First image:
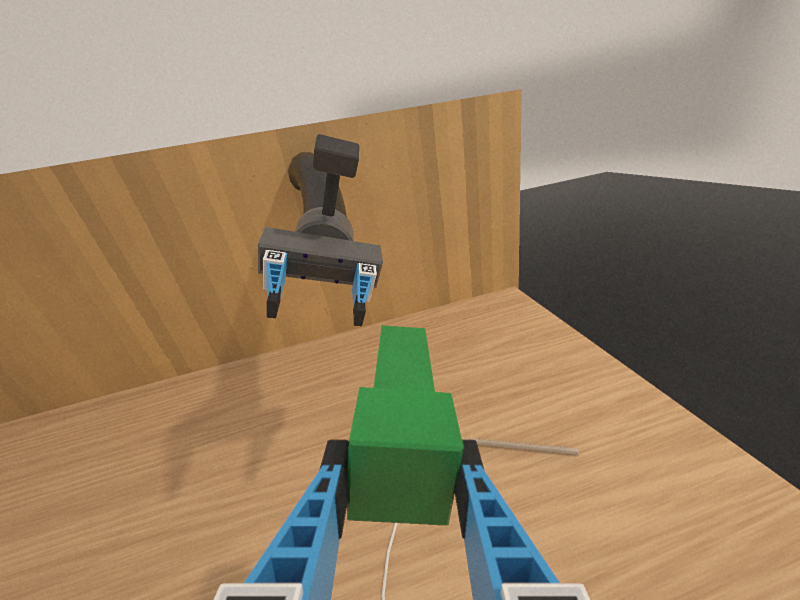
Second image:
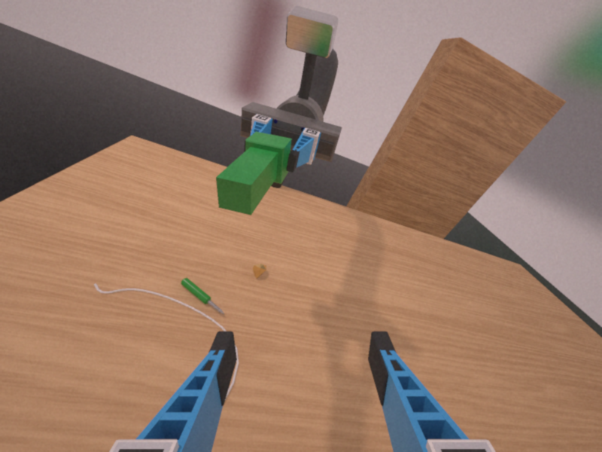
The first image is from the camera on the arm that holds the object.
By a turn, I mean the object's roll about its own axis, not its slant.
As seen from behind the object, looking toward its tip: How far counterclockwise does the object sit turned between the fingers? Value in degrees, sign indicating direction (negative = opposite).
-5

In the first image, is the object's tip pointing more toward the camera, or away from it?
Away
